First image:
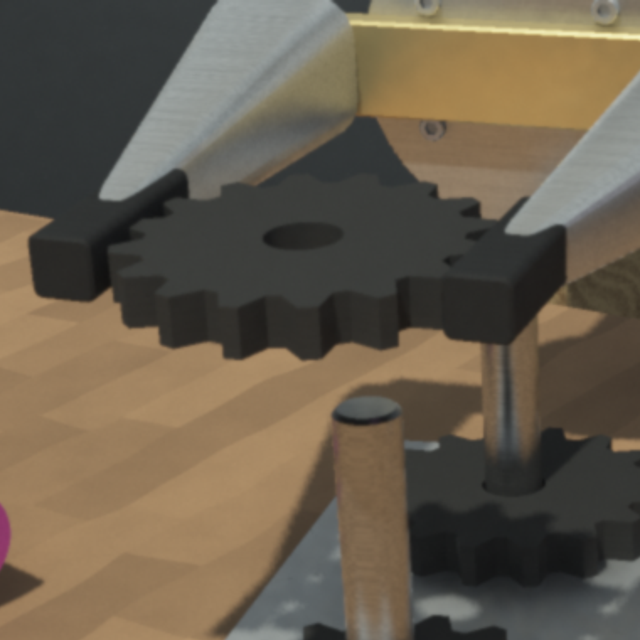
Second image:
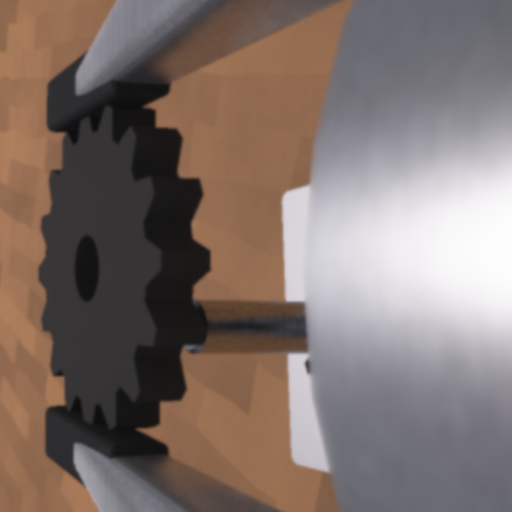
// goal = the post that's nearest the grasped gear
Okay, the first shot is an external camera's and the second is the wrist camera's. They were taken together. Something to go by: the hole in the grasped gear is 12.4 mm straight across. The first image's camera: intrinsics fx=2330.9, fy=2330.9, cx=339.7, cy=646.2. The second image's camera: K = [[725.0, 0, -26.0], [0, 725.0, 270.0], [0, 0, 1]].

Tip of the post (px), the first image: (366, 407)
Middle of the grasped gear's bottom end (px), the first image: (306, 286)
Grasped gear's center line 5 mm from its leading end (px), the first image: (304, 254)
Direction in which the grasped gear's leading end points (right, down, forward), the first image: [0.06, 0.87, 0.49]
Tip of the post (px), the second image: (188, 326)
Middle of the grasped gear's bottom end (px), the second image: (126, 268)
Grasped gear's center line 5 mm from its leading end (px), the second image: (101, 268)
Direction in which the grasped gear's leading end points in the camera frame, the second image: [0.98, 0.00, 0.21]
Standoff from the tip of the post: 16 mm
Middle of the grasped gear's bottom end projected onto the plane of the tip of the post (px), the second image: (205, 270)
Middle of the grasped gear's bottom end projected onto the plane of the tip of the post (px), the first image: (314, 388)
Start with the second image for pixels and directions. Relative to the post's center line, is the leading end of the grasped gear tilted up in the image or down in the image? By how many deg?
Up, 1°
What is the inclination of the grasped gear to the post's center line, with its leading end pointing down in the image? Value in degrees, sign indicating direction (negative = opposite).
-1
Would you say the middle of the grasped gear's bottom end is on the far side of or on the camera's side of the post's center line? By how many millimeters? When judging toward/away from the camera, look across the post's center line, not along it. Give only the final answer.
Camera's side, 6 mm
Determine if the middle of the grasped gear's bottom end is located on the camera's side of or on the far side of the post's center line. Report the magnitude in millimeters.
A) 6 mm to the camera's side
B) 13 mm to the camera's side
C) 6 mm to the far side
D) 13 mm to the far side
A
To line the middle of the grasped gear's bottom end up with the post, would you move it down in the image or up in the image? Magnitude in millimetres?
Down, 11 mm
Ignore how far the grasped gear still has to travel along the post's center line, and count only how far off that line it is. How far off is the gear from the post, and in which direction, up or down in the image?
11 mm up
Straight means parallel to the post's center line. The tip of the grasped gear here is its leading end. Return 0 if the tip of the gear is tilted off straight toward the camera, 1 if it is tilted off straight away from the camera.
0
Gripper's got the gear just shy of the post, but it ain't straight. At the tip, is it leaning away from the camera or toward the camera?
Toward
